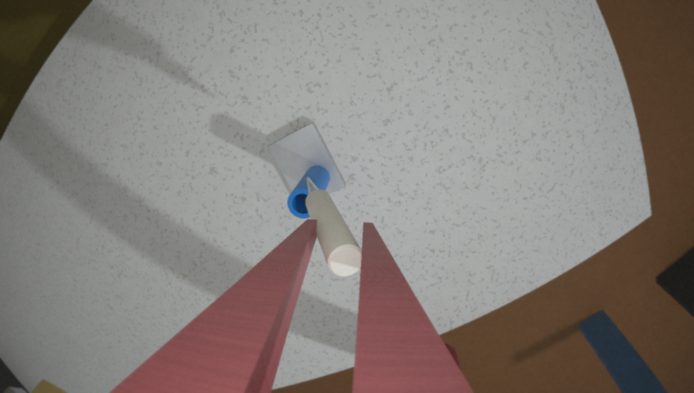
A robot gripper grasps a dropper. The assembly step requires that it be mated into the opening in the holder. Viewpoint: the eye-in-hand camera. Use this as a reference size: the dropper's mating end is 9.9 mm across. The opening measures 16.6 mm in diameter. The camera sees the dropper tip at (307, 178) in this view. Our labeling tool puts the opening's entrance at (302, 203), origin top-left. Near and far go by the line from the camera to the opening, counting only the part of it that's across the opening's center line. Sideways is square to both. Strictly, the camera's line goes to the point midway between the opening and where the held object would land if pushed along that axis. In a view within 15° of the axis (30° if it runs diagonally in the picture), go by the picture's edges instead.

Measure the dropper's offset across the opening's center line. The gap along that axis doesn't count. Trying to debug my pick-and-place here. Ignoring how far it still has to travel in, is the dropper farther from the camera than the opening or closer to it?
Closer

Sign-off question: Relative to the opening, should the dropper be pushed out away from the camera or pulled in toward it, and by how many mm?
Out away from the camera, 22.8 mm

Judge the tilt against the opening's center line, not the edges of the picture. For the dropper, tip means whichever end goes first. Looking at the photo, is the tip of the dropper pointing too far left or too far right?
It's pointing too far left.

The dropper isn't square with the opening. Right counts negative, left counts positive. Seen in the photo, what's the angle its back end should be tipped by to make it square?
16°

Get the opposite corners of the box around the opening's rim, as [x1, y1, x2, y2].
[292, 193, 313, 213]

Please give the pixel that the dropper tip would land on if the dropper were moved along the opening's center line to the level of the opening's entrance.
(309, 175)

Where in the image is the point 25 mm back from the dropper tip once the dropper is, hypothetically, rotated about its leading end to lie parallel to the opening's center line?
(300, 188)
